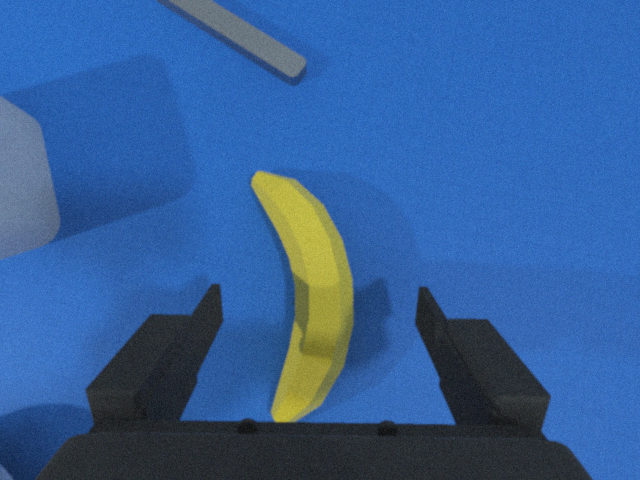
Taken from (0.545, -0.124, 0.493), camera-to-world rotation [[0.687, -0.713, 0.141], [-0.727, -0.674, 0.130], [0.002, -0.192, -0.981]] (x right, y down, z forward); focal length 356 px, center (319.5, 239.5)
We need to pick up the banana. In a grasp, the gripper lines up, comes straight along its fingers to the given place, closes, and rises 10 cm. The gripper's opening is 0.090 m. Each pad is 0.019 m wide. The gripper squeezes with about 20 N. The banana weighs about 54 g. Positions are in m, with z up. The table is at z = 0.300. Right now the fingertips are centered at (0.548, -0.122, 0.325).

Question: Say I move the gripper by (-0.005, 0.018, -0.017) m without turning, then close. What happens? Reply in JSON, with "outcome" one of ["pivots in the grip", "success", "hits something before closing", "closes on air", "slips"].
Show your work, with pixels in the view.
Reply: Open fingertips: (200, 284) and (374, 286)
Their height above the table: 0.008 m
Way in: clear.
The fingers overlap it by 0.025 m from their tips.
Width at the pads: 0.029 m
Once gripped, the pads press on it about 10° from head-on.
Weight: about 54 g
Center of mass: (310, 285)
The pads can hold that.
Answer: {"outcome": "success"}

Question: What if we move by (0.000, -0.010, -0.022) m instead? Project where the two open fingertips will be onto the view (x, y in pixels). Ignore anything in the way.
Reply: (247, 316) and (419, 318)

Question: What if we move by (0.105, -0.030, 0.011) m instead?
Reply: (424, 179) and (618, 181)
